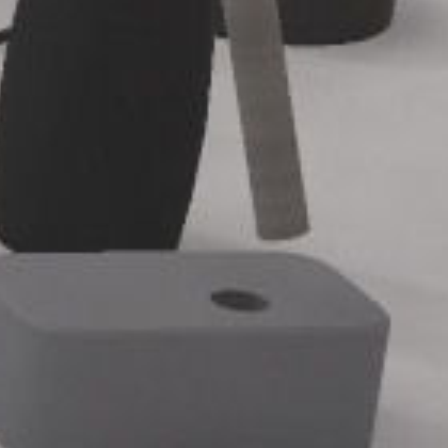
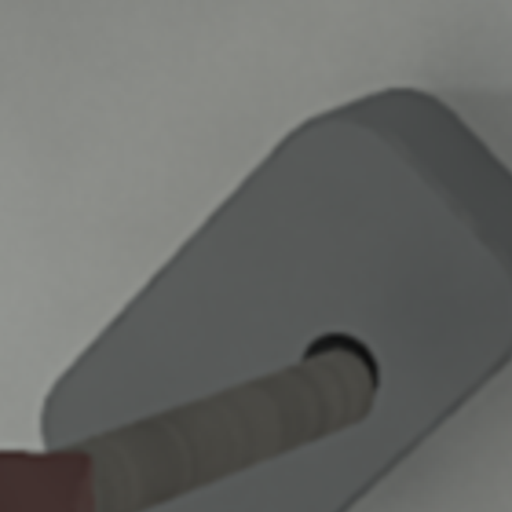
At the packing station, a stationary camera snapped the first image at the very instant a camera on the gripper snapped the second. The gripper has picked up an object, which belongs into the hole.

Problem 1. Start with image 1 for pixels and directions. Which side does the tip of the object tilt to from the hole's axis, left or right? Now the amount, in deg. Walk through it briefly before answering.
Tip at [284, 235]
30 mm back along its center line: [250, 11]
If it were straight, that would be at [317, 16]
The difference has a component of 66.3 px left
At about 7.74 px/mm, that's 66.3 / 7.74 = 8.6 mm
Its rear end leans asin(8.6 / 30) = 17° that way, so its tip points right
Answer: 17 deg right
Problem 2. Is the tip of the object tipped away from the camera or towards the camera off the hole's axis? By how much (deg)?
6 deg towards
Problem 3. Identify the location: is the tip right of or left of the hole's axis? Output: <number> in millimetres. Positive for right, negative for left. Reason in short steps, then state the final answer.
Tip at [284, 235], hole at [240, 301]
Gap along the axis ≈ 9.7 mm
Pushed straight in, it lands at [273, 305]
Its miss has a component of 33.9 px right
Scale that way ≈ 7.63 px/mm
Offset = 33.9 / 7.63 = 4.4 mm
Answer: 4.4
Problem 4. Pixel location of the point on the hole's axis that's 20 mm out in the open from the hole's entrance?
[261, 157]
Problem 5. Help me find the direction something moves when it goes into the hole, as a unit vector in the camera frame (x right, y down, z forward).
[-0.12, 0.96, 0.26]
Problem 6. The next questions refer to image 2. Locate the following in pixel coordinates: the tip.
[345, 386]
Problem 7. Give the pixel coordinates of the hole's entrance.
[339, 373]
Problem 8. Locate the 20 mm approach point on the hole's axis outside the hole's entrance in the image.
[261, 434]
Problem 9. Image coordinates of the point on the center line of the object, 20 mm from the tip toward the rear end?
[199, 443]
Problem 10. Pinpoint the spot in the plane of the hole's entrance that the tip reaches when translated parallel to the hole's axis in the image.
[380, 358]
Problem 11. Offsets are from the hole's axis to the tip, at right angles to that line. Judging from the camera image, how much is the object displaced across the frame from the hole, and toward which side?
4.1 mm toward the right
